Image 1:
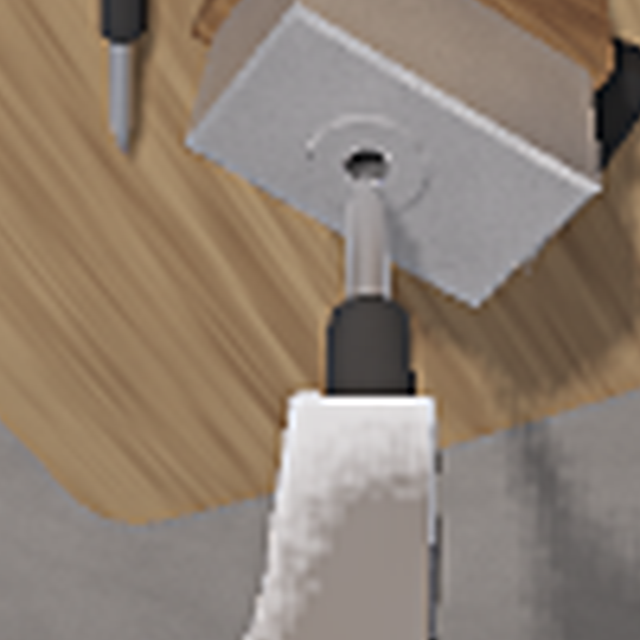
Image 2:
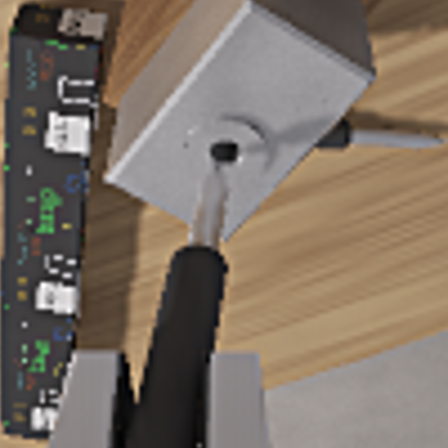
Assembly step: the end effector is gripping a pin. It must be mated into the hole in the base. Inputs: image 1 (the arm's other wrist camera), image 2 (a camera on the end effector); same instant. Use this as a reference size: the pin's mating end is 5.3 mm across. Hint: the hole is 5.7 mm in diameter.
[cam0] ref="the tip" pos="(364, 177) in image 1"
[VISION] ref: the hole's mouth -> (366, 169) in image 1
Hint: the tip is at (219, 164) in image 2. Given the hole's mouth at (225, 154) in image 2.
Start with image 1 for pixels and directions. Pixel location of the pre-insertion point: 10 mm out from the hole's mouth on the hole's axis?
(360, 217)

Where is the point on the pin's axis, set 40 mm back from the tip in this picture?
(371, 383)

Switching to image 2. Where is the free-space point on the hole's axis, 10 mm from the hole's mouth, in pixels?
(224, 188)

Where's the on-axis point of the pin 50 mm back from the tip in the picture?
(181, 351)

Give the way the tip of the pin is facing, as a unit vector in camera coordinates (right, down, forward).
[0.07, -0.39, 0.92]

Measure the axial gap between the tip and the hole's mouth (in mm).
3 mm

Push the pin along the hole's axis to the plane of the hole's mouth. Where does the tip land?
(220, 154)

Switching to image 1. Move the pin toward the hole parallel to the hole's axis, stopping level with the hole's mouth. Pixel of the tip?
(365, 163)

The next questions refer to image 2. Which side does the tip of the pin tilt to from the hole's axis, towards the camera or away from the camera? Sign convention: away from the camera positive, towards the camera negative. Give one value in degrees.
5

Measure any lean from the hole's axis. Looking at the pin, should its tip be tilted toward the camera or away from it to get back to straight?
toward

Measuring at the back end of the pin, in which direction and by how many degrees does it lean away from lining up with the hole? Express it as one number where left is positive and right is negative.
+5°

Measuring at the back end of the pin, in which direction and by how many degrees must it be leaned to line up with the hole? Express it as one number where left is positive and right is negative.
-5°
